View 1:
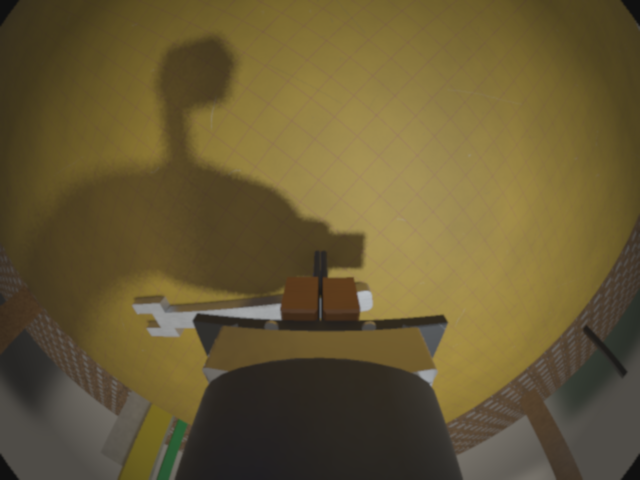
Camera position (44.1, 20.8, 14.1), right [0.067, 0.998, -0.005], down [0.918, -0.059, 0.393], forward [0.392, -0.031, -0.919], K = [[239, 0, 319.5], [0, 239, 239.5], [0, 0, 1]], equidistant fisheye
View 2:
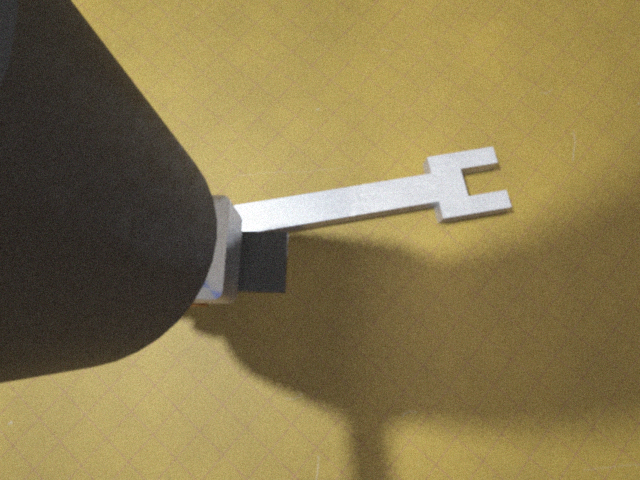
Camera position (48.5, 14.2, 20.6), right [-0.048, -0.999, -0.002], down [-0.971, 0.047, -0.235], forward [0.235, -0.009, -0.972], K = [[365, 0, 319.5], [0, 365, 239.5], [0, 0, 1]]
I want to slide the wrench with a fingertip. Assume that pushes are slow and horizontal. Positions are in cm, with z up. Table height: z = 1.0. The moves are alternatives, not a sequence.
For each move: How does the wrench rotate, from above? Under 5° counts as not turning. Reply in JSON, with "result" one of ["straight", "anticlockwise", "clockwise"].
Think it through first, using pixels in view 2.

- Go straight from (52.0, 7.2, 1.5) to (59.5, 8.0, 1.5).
Center of mass: (341, 205)
Path: (449, 254) to (419, 127)
Looking along the push, its line passes 5.2 cm right of the center of mass.
Pushing on the right turns it counterclockwise.
Answer: {"result": "anticlockwise"}

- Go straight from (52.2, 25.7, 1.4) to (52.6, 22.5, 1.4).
Center of mass: (341, 205)
Path: (102, 266) to (164, 256)
Looking along the push, its line passes 1.2 cm right of the center of mass.
The fingertip meets that side 63° from head-on, so it slides along it, and the force ends up near the center of mass.
Answer: {"result": "straight"}
